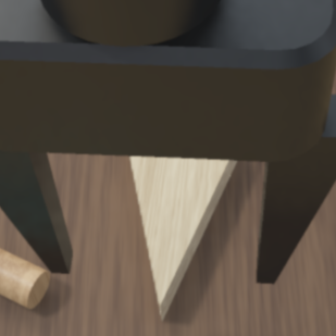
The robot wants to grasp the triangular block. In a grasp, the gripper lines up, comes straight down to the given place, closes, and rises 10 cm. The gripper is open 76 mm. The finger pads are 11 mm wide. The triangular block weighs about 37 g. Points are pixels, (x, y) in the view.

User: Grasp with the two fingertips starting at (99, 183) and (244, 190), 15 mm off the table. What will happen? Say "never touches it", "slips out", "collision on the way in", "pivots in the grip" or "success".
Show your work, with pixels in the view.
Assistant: Way in: clear.
The fingers overlap it by 5 mm from their tips.
Width at the pads: 45 mm
Once gripped, the pads press on it about 15° from head-on.
Weight: about 37 g
Center of mass: (176, 193), 1 mm horizontally from the middle of where it's gripped
The pads can hold that.
Answer: success
